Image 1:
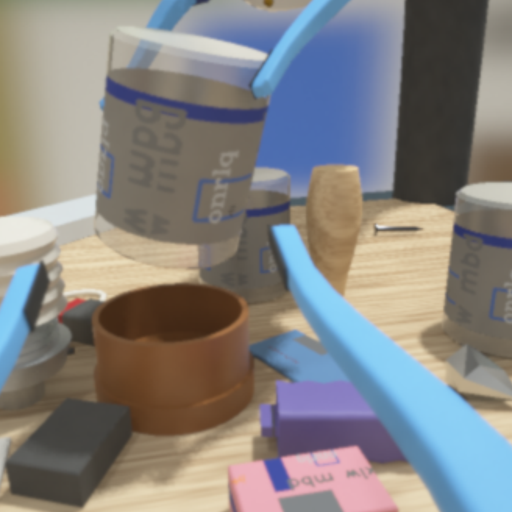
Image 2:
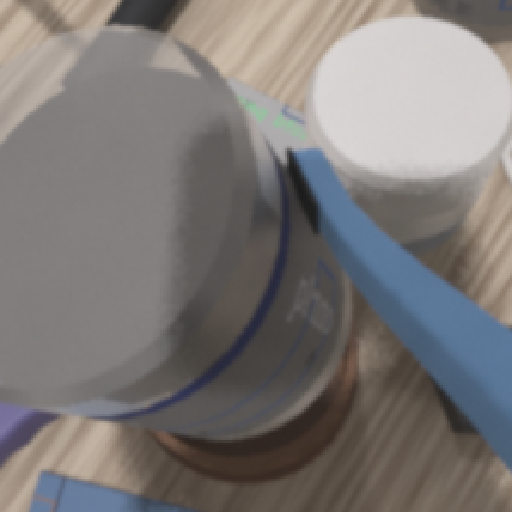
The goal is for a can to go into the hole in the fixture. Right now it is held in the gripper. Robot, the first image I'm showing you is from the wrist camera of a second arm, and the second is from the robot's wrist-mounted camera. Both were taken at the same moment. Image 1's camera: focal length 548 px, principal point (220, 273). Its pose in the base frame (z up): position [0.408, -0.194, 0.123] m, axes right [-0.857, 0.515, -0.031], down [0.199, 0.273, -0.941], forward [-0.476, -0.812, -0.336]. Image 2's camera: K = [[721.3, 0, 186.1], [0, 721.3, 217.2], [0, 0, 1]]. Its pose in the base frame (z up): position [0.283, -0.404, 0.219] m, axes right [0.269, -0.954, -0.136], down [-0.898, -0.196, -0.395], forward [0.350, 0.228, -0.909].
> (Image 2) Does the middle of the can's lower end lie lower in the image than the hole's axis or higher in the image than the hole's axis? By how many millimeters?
lower, 0.7 mm
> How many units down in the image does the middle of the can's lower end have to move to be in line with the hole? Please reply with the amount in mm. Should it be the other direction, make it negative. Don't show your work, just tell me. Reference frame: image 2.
-0.7
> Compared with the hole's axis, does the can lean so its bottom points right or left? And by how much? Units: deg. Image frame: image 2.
right, 14.3 deg
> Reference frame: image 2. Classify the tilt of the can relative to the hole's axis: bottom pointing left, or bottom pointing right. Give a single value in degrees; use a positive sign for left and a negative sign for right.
-14.3
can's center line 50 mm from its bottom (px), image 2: (123, 241)
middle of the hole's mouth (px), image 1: (171, 310)
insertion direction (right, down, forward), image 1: [0.03, 0.94, 0.34]
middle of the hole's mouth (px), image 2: (234, 339)
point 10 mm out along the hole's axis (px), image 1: (169, 287)
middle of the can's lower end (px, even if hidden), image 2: (226, 309)
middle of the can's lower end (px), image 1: (166, 237)
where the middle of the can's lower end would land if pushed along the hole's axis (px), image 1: (171, 309)
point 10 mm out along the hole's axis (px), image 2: (231, 329)
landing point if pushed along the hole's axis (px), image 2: (236, 342)
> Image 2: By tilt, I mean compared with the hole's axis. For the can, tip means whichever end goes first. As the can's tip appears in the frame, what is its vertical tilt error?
Tip tilted up
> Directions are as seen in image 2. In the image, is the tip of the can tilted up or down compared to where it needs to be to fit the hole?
up
